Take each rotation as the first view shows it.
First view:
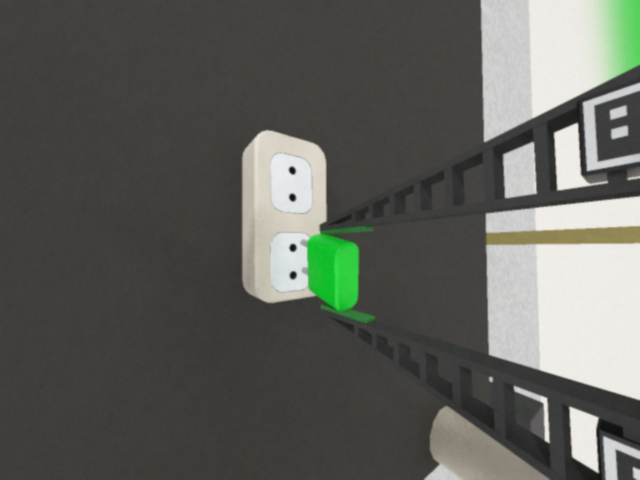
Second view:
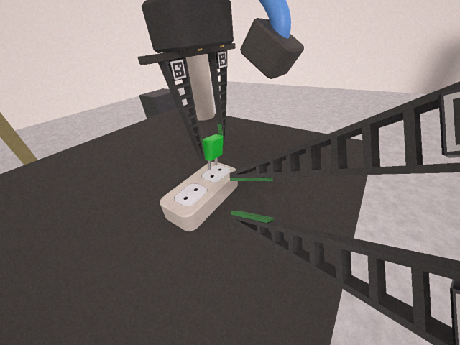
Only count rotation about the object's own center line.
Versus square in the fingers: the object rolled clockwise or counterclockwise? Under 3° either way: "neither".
Counterclockwise
